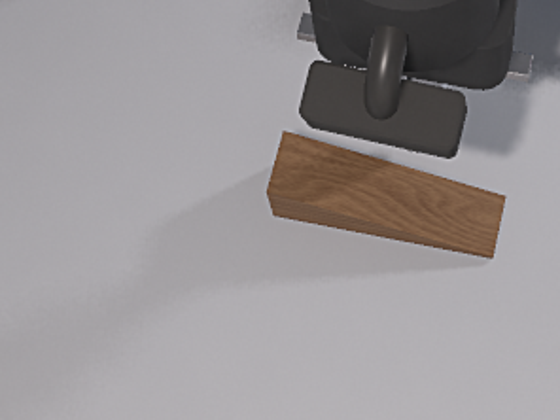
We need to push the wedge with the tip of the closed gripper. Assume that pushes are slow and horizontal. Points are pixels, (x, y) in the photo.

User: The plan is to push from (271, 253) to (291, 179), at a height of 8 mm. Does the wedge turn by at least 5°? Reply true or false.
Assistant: true
